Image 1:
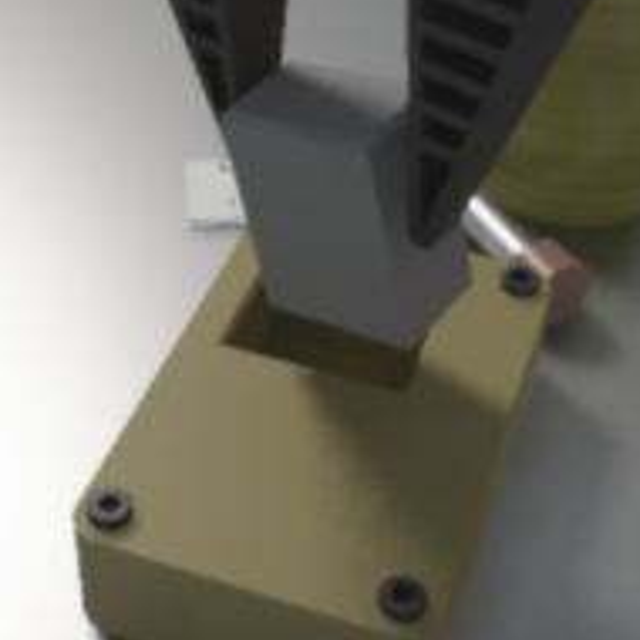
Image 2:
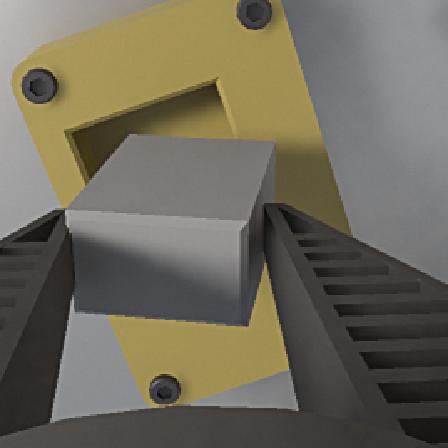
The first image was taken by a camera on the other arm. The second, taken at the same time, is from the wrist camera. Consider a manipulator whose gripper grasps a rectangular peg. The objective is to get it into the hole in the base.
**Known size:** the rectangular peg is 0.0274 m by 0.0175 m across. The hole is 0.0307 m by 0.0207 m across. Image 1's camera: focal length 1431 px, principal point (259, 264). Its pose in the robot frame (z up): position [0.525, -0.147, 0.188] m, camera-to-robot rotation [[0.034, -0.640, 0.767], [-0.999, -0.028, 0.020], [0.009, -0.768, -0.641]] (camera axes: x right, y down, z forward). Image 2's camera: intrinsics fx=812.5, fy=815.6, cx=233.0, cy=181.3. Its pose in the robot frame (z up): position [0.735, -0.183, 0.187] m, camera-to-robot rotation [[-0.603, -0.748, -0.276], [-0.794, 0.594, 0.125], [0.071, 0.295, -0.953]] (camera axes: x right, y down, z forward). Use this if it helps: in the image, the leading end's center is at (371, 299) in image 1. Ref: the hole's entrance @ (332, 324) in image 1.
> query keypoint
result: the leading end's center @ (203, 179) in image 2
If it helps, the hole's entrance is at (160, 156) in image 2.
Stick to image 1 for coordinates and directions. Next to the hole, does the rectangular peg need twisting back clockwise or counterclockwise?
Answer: counterclockwise

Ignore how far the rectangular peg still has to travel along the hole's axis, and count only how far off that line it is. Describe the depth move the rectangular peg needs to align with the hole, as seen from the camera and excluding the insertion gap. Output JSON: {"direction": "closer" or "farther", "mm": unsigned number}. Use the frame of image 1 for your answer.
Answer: {"direction": "farther", "mm": 6.0}

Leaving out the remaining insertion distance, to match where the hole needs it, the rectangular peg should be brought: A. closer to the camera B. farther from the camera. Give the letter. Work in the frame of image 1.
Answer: B

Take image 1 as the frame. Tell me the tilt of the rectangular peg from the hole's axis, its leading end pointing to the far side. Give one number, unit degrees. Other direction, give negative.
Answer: -3.3

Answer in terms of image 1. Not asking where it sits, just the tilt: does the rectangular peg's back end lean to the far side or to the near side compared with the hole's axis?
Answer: Far side

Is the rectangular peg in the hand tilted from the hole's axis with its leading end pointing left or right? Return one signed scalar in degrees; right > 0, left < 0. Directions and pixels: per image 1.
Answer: 13.7
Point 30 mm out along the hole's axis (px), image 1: (340, 179)
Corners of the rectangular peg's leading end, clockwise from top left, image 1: (280, 307), (337, 254), (464, 291), (408, 349)
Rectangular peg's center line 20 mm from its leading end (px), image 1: (347, 195)
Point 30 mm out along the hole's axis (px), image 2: (158, 204)
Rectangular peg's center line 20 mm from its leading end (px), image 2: (180, 224)
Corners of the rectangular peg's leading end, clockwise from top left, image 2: (137, 138), (270, 144), (269, 220), (141, 212)
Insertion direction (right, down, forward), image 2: [-0.07, -0.29, 0.95]
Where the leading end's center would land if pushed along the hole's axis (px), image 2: (201, 163)
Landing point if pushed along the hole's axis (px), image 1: (367, 351)

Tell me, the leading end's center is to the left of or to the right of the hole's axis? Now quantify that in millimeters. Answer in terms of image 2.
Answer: Right, 8.2 mm
